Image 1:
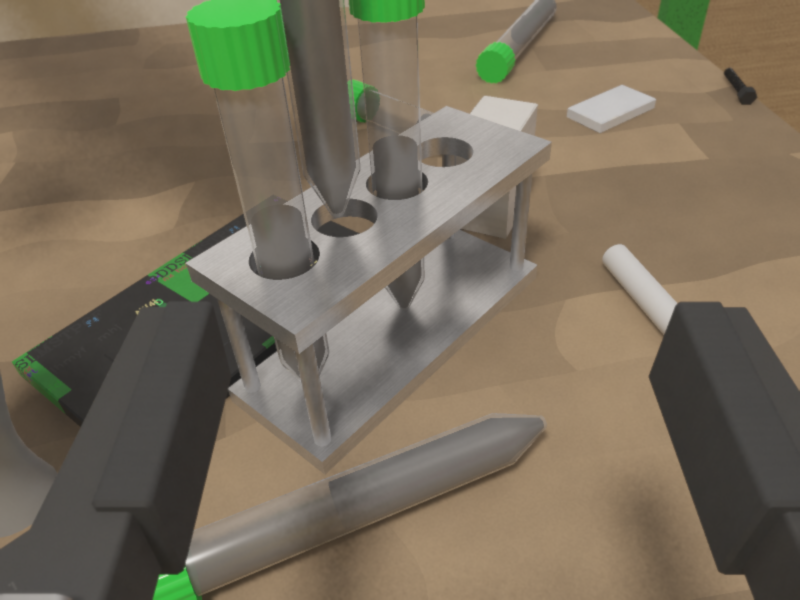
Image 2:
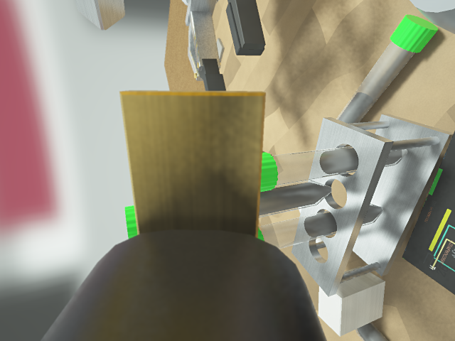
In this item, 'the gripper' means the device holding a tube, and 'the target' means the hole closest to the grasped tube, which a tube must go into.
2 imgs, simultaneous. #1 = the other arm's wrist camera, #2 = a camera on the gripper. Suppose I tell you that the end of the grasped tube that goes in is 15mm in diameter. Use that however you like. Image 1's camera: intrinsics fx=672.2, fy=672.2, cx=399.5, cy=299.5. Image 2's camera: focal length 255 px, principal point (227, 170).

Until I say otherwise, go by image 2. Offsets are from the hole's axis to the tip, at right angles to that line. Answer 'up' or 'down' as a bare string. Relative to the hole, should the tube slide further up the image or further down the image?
down
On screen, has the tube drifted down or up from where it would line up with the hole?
Up
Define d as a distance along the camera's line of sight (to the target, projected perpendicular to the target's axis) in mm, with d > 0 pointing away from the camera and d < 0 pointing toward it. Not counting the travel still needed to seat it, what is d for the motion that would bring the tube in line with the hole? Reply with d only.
1.2
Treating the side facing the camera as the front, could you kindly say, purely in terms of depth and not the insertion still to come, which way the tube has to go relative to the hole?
Toward the back
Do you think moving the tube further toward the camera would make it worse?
Yes
